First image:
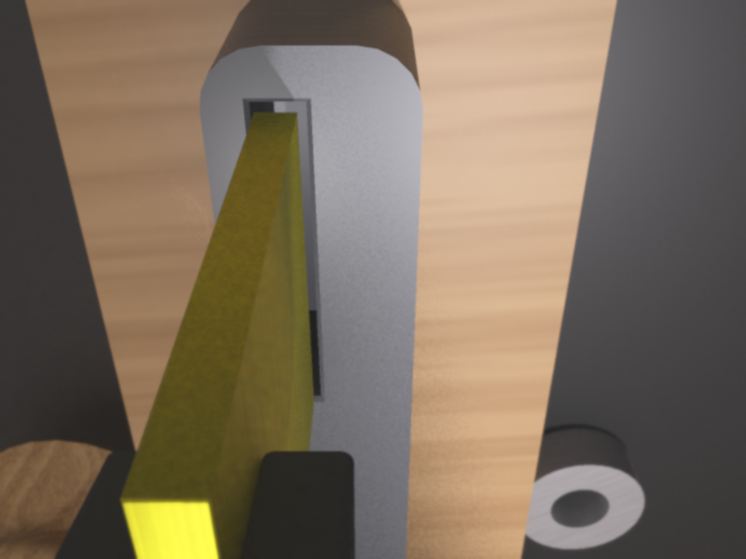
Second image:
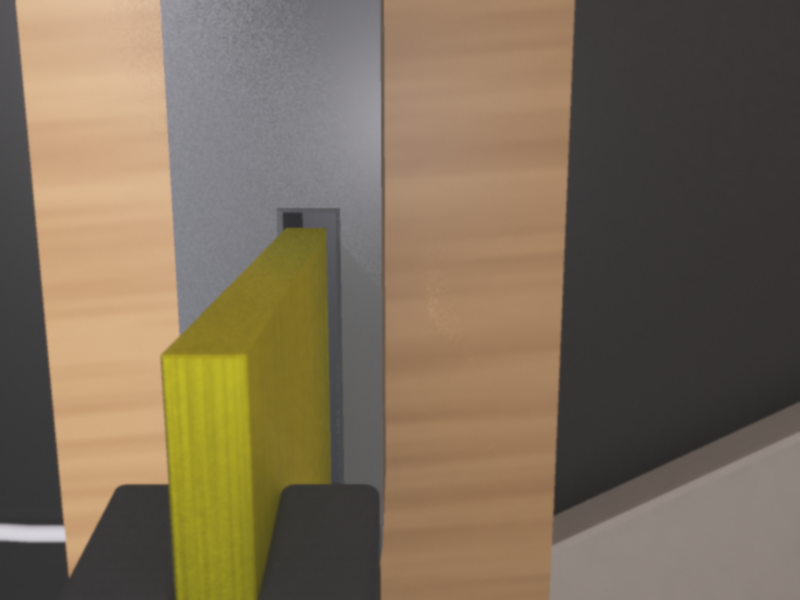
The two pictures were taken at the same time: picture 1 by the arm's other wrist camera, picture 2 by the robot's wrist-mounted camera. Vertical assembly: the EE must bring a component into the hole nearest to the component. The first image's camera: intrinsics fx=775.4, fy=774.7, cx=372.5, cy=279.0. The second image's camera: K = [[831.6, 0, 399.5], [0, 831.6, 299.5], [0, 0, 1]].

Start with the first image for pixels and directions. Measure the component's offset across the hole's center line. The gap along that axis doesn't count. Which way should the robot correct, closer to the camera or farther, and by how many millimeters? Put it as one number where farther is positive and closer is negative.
+1 mm

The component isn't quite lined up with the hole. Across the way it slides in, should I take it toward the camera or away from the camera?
away

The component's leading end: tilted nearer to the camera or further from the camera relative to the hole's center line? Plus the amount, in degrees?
0°

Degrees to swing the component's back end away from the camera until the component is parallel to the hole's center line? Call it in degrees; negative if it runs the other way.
0

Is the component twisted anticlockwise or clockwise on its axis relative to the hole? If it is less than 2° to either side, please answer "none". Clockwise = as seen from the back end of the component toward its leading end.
none
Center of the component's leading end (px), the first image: [287, 274]
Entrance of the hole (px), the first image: [289, 269]
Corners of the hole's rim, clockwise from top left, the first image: [248, 103], [305, 103], [320, 398], [276, 398]
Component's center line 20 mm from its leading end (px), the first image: [273, 359]
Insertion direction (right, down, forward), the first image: [0.00, -0.56, 0.83]
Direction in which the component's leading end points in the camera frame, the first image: [0.00, -0.56, 0.83]
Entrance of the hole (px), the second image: [312, 390]
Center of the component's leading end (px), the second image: [310, 400]
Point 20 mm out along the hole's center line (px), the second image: [296, 439]
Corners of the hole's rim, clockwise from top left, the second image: [281, 213], [335, 213], [340, 552], [291, 552]
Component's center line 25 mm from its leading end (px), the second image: [289, 470]
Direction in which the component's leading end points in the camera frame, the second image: [0.00, -0.22, 0.98]
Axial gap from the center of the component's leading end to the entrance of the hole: 3 mm
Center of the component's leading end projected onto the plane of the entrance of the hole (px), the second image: [312, 395]
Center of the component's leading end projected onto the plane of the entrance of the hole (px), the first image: [289, 265]
